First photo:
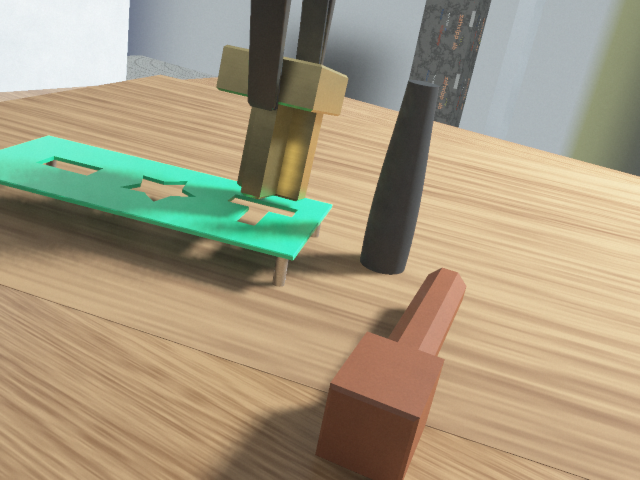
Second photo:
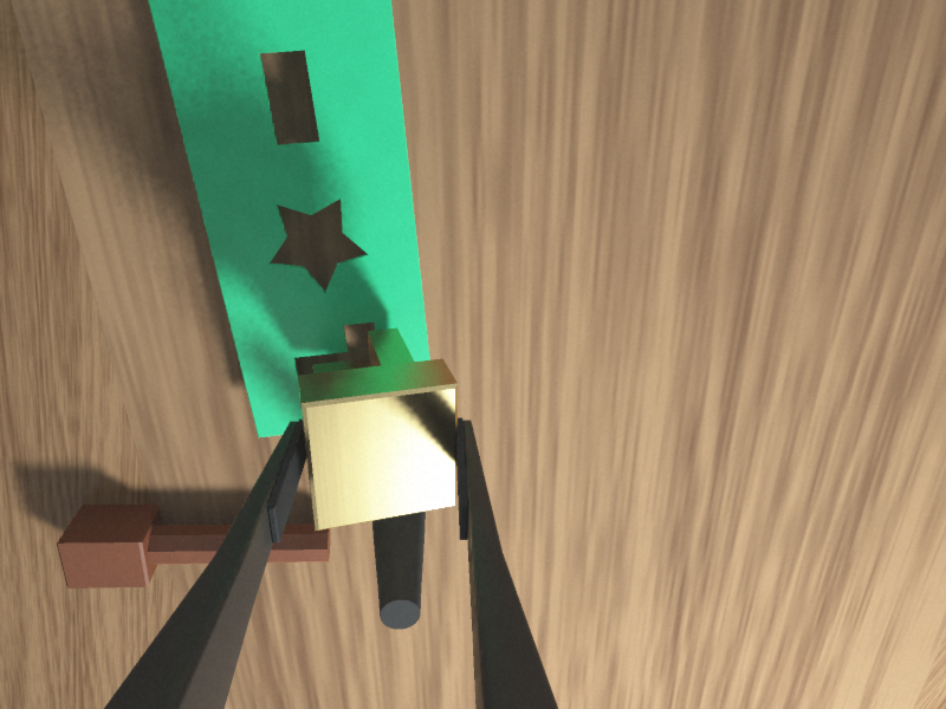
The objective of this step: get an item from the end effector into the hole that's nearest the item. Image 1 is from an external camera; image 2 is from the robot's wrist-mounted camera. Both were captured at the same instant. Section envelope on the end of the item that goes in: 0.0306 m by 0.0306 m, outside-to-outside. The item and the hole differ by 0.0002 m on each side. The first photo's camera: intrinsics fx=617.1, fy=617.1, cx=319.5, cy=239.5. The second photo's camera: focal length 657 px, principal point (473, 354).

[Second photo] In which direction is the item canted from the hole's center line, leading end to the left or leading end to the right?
left
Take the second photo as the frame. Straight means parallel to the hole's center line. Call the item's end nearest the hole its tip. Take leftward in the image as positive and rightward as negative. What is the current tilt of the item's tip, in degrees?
11°
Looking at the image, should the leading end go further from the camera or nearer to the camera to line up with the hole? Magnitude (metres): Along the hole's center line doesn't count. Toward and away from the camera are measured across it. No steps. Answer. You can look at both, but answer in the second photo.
further, 0.0020 m
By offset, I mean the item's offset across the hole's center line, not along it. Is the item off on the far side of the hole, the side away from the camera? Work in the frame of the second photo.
No
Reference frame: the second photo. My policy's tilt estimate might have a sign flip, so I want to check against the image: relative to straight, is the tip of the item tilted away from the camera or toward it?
The tip is tilted away from the camera.
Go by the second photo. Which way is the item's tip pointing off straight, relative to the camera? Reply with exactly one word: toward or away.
away
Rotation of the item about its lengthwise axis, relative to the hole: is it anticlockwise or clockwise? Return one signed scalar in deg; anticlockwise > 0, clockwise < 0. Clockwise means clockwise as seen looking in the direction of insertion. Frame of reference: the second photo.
-5
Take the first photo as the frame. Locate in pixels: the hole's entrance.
(255, 211)
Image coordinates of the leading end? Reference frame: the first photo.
(262, 194)
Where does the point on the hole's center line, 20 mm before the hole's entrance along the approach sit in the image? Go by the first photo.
(261, 169)
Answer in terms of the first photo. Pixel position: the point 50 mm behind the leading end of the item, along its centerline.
(285, 83)
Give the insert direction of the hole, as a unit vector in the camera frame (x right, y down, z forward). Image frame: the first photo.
[-0.17, 0.91, 0.39]
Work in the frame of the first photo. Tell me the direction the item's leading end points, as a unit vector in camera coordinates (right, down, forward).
[-0.22, 0.95, 0.21]
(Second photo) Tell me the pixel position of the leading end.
(356, 369)
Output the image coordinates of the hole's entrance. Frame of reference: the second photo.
(337, 364)
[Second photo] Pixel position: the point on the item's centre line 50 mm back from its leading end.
(380, 442)
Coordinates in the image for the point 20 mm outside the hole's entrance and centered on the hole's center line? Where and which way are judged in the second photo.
(333, 390)
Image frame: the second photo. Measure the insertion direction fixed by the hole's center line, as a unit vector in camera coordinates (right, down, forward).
[-0.11, -0.43, 0.89]
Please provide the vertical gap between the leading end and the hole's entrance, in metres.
0.0059 m
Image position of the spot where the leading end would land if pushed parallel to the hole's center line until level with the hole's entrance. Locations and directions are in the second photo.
(357, 362)
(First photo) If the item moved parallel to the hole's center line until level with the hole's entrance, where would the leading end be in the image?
(260, 207)
